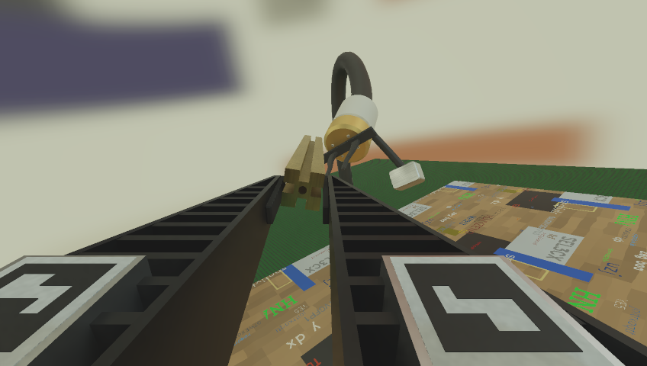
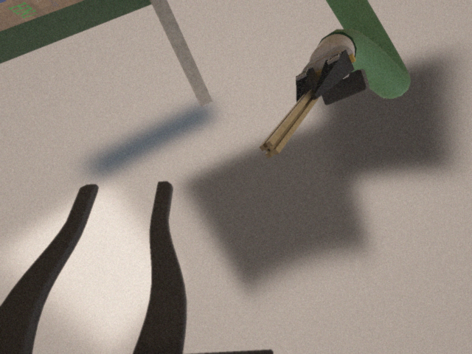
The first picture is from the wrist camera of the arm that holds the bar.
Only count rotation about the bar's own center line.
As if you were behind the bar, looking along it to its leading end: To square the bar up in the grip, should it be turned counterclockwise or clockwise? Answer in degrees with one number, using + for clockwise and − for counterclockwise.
-9
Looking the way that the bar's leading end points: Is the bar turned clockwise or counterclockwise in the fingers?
clockwise
